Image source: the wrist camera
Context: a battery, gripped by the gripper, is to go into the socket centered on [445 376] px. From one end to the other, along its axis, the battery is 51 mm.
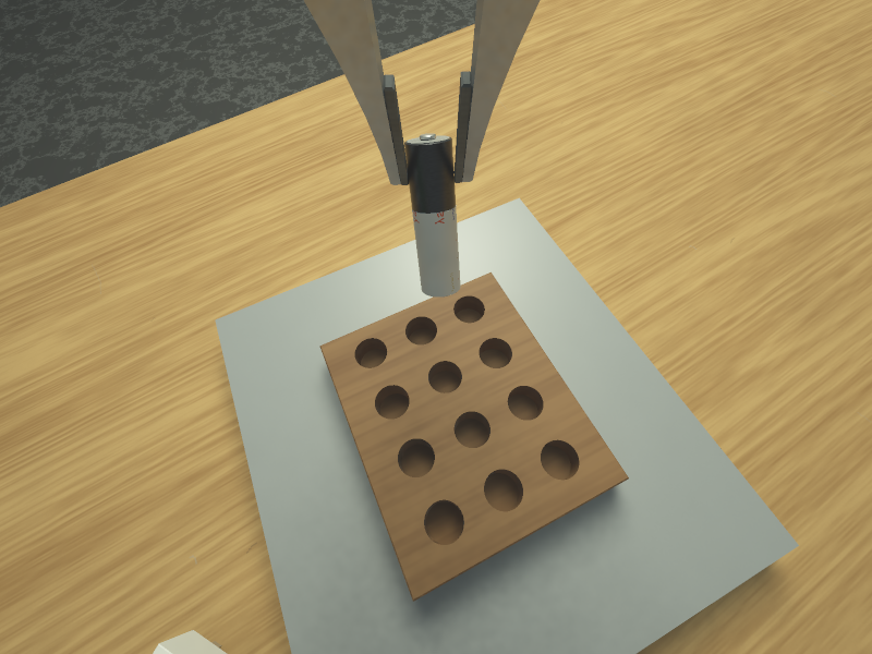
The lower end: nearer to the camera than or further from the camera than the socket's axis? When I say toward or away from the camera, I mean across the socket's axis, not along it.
further

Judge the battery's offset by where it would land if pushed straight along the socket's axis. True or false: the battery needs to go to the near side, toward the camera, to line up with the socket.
True

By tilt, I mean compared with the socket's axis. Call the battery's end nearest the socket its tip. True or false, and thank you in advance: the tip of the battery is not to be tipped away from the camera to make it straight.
False

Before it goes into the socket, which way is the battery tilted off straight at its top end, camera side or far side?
Far side

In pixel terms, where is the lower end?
(441, 288)

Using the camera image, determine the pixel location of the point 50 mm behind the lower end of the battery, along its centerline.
(427, 139)

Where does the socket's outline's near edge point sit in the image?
(446, 393)

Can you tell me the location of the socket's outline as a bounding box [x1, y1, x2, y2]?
[428, 360, 462, 393]

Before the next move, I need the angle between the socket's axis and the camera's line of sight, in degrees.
19 degrees

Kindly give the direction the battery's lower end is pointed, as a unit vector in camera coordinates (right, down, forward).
[0.09, 0.84, 0.53]

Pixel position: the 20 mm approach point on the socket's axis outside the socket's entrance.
(444, 359)

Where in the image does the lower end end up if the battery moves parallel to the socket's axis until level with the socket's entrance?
(443, 339)

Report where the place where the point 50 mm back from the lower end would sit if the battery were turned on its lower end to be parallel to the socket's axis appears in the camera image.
(435, 181)

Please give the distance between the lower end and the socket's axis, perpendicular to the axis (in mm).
18.1 mm
